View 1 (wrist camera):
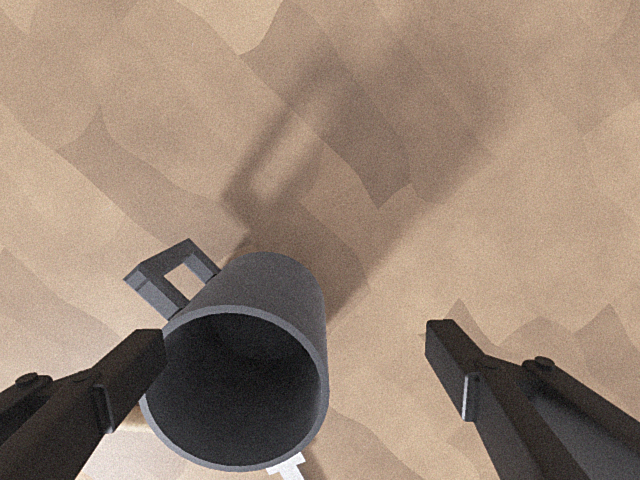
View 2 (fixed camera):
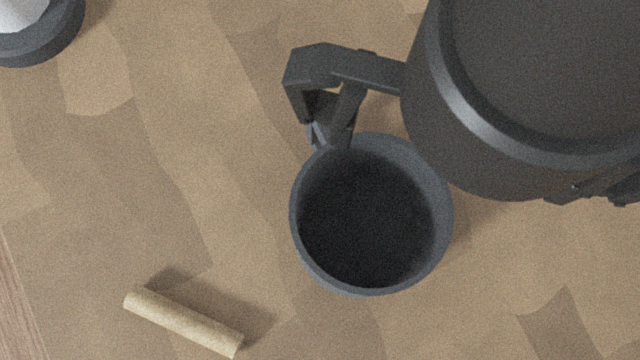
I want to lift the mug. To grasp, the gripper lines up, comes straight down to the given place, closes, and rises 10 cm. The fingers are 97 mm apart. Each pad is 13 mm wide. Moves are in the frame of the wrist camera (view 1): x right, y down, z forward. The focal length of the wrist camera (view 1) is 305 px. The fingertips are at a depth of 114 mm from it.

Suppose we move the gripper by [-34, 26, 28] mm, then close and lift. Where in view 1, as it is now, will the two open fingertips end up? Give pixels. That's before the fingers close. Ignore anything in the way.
[122, 381] and [330, 374]

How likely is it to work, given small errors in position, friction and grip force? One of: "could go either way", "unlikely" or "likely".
could go either way

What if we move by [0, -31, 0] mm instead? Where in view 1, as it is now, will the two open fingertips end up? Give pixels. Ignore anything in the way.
[165, 262] and [424, 254]

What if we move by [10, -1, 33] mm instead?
[221, 321] and [422, 315]

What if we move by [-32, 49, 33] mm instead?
[135, 423] and [335, 417]
